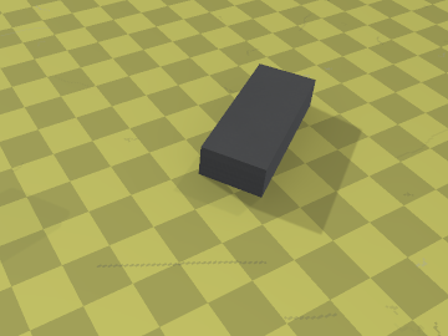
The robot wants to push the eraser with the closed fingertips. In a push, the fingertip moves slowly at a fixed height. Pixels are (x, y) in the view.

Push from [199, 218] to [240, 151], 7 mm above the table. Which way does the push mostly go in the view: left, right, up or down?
up

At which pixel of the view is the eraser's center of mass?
[260, 124]

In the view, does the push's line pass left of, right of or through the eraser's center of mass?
Through it

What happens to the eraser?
It slides along with almost no turn.
